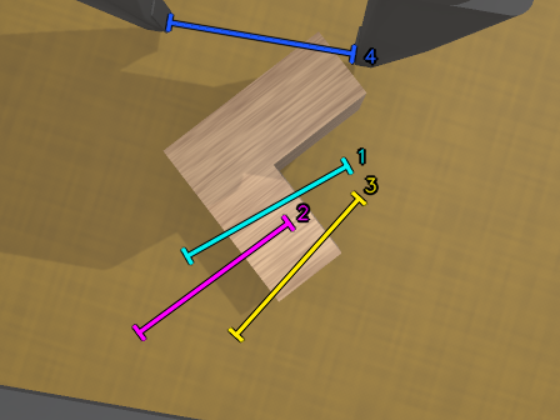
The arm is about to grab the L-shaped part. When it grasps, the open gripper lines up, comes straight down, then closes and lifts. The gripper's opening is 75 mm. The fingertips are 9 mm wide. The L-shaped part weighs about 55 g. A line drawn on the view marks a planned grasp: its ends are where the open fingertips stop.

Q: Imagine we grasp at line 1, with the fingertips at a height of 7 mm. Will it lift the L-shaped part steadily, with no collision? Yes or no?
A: Yes
